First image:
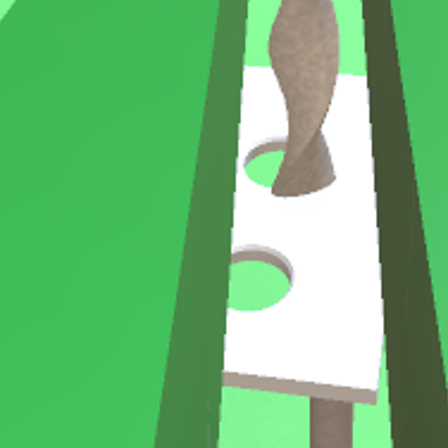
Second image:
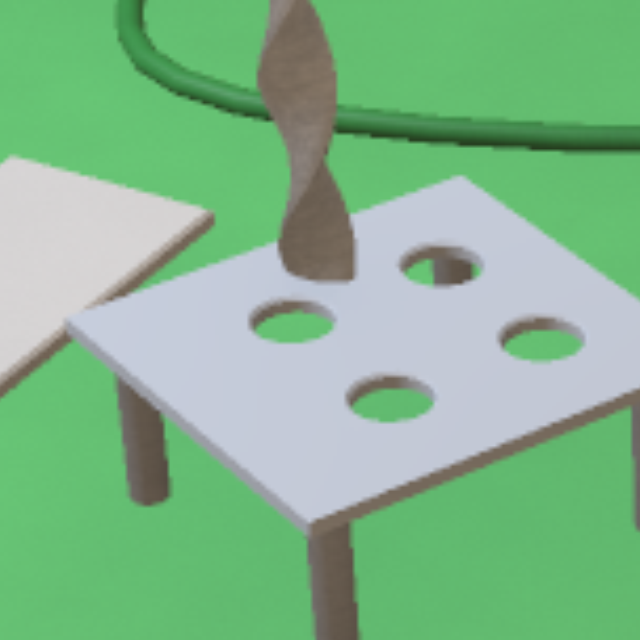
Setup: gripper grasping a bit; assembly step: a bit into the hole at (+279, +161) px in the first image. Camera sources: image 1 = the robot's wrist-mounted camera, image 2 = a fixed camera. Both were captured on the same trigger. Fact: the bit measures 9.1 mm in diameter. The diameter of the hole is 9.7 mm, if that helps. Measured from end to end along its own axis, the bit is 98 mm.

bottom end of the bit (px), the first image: [303, 184]
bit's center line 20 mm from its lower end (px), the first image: [303, 47]
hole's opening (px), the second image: [293, 319]
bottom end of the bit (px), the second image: [319, 272]
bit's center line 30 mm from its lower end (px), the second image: [293, 51]
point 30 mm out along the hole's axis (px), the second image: [274, 94]
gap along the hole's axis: 2.0 mm
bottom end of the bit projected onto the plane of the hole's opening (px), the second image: [321, 286]
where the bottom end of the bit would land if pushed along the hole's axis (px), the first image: [303, 197]
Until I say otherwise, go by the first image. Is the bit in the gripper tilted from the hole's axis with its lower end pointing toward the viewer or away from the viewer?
toward
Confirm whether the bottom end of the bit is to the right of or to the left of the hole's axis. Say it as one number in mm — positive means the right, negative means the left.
3.2
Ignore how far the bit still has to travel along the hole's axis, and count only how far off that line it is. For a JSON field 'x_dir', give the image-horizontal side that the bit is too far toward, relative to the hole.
right
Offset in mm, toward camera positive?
7.0 mm
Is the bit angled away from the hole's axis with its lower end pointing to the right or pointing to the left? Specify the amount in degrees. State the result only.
0 degrees
